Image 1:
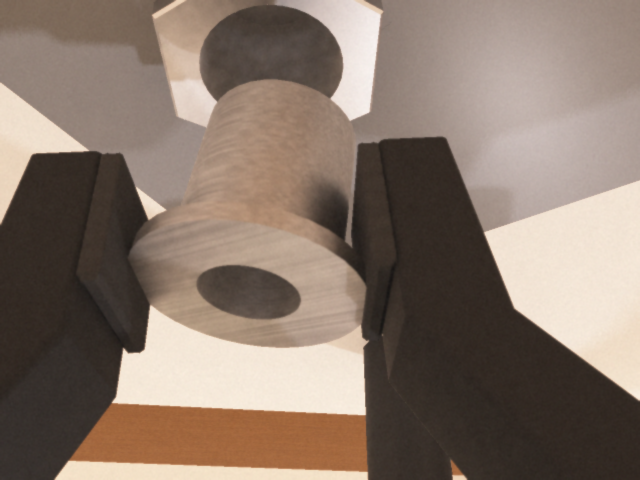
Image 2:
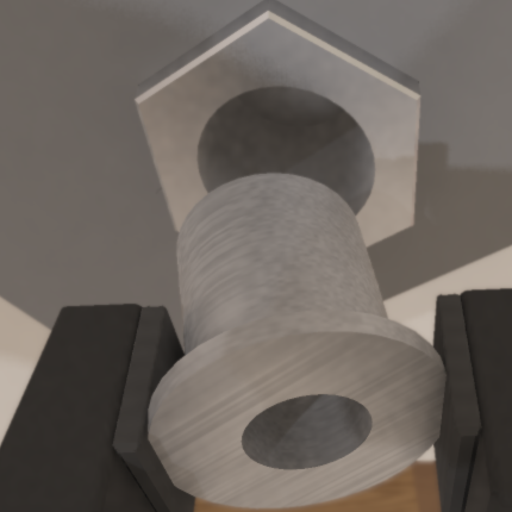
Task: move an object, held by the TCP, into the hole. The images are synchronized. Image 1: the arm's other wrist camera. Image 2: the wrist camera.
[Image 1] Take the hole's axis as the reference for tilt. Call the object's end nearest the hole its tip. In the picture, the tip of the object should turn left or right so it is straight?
left
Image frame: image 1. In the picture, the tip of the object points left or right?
right
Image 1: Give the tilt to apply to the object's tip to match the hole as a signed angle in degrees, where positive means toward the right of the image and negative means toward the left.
-10°
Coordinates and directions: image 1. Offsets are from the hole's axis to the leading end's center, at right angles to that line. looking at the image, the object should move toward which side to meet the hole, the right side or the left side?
the left side
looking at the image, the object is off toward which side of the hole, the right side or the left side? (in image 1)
the right side
